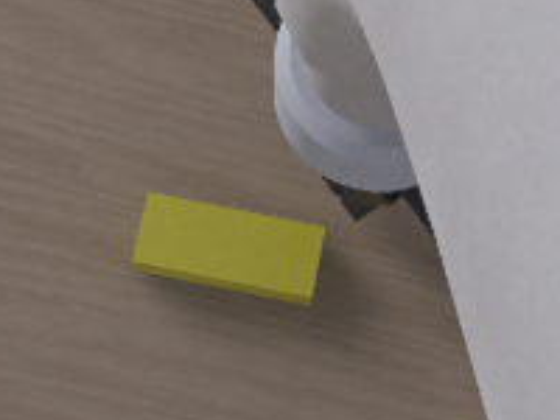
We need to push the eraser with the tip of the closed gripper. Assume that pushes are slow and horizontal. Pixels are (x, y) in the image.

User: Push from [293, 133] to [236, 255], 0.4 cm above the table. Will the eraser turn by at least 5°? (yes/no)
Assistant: yes
